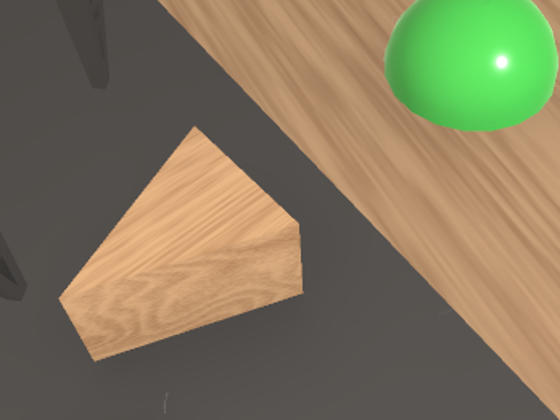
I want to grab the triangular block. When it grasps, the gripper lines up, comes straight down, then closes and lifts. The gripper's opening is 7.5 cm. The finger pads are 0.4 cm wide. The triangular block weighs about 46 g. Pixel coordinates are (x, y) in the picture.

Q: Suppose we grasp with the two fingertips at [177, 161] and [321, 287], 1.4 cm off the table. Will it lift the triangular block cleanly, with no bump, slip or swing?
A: Yes.
